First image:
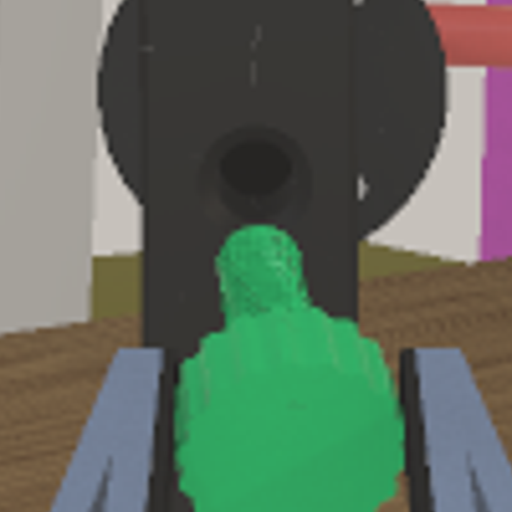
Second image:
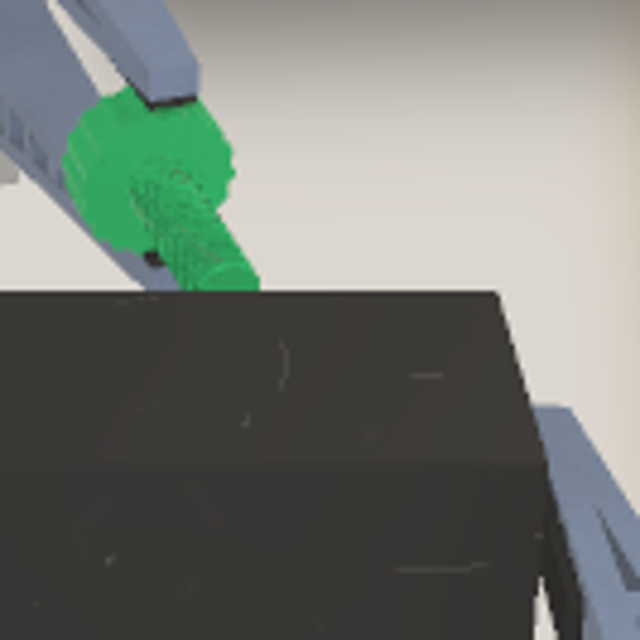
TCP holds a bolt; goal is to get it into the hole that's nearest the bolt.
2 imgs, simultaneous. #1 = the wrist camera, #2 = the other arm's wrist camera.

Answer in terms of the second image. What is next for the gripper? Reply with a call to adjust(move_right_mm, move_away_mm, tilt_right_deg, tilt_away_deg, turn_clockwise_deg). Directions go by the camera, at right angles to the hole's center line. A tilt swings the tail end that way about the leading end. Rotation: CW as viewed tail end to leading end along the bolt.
adjust(4.6, 0.5, 21, 7, 0)
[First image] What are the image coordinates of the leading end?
(257, 258)
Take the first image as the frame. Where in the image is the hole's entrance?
(255, 183)
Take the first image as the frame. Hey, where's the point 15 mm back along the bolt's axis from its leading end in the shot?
(274, 354)
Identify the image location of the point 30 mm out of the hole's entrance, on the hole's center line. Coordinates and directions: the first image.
(253, 247)
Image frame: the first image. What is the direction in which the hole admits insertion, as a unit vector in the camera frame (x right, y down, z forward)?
[0.00, 0.00, 1.00]
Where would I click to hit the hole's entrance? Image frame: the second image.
(276, 380)
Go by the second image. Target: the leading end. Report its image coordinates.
(227, 296)
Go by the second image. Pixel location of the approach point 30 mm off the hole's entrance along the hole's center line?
(265, 222)
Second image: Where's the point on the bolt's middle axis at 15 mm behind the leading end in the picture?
(178, 215)
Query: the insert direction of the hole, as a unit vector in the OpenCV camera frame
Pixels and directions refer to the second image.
[0.00, 0.34, -0.94]
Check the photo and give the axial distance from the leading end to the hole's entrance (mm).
14
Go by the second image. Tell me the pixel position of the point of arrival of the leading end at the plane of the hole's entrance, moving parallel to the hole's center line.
(229, 378)
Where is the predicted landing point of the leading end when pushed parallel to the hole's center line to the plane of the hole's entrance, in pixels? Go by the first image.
(258, 227)
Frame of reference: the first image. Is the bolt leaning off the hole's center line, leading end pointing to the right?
no
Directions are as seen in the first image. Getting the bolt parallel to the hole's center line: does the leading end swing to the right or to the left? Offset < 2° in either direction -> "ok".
right
